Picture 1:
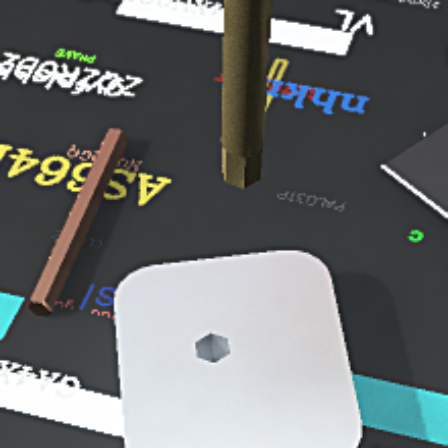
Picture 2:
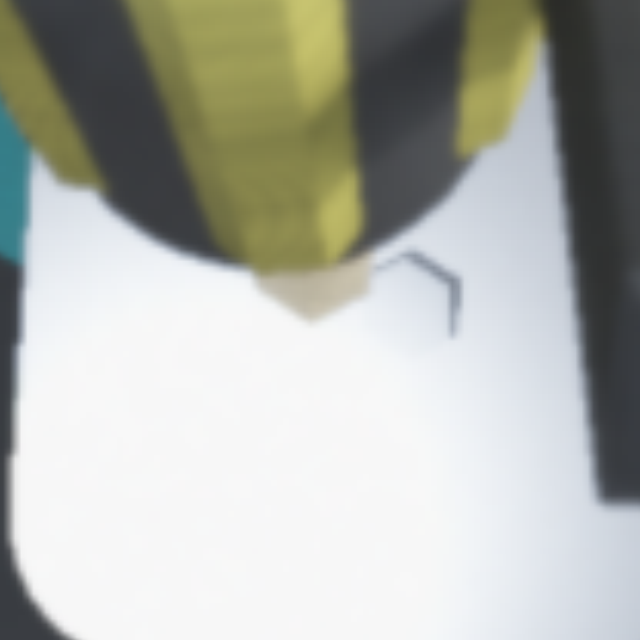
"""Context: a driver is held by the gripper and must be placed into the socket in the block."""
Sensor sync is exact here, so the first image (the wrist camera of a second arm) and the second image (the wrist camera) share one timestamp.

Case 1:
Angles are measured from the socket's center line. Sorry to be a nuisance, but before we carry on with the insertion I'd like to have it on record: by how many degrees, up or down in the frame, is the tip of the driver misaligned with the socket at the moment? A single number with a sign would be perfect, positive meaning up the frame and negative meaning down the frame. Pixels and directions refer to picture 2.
-4°
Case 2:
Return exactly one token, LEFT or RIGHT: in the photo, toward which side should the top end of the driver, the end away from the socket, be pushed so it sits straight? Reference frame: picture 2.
RIGHT
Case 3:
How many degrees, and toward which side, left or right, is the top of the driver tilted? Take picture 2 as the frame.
4 degrees, left
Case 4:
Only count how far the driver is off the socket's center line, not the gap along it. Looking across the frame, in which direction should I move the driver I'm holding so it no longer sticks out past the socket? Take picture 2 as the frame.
To the right.
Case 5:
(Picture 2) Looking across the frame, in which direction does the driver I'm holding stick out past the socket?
To the left.
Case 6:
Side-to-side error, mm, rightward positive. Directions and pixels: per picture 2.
-9.9 mm
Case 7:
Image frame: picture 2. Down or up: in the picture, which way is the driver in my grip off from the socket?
down
